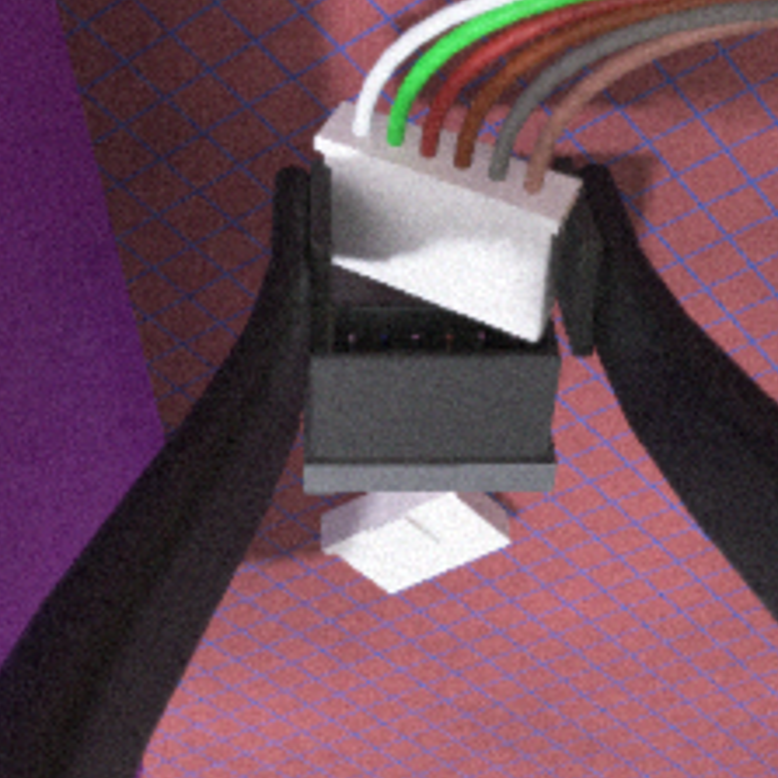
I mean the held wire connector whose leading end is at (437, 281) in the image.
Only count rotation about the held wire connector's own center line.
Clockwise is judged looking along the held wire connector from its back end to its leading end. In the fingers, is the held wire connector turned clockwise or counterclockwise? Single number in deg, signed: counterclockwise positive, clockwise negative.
-28

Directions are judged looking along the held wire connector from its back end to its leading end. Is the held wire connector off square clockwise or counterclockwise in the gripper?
clockwise

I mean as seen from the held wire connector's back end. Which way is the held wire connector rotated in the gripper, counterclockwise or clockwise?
clockwise
